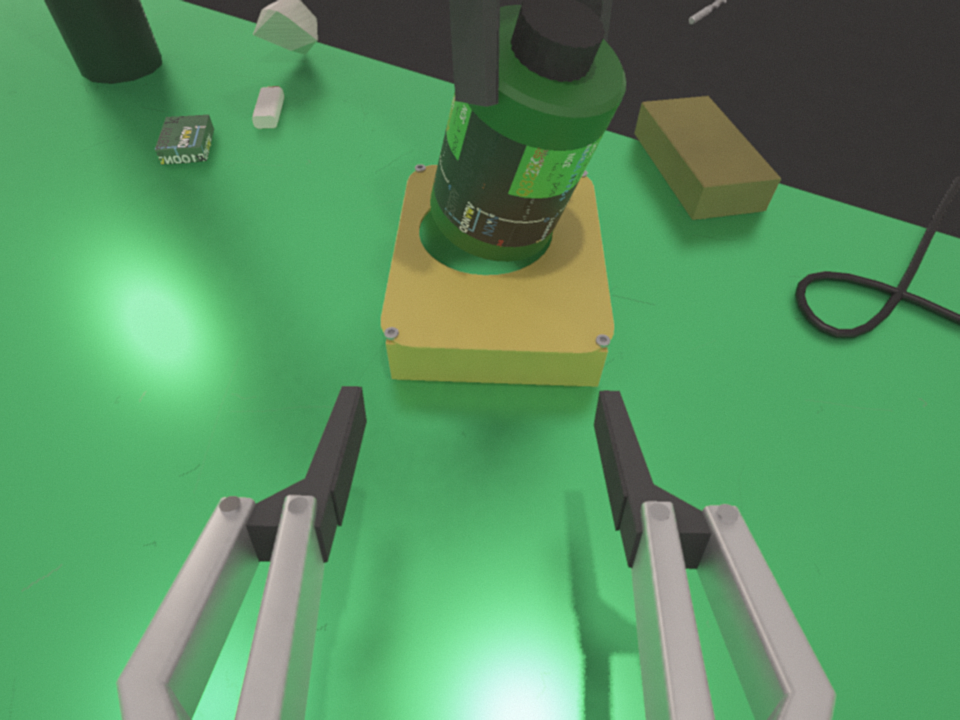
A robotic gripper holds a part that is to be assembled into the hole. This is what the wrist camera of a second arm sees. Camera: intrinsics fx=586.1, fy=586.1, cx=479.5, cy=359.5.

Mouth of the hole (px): [485, 229]
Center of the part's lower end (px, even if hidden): [491, 213]
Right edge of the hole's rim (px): [552, 231]
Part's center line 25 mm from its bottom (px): [506, 172]
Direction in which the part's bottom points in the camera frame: [-0.24, 0.47, 0.85]
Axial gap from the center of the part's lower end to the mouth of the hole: 7 mm
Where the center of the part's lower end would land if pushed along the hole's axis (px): [490, 227]
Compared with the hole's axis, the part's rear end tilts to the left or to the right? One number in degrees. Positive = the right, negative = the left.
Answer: 13
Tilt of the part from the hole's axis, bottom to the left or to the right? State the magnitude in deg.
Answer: Left, 13°
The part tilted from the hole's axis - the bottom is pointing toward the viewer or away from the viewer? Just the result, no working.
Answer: Away
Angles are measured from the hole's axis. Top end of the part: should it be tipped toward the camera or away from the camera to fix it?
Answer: away
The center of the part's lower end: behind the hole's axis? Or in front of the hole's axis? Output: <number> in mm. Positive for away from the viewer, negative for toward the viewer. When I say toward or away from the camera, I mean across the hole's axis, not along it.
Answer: 2
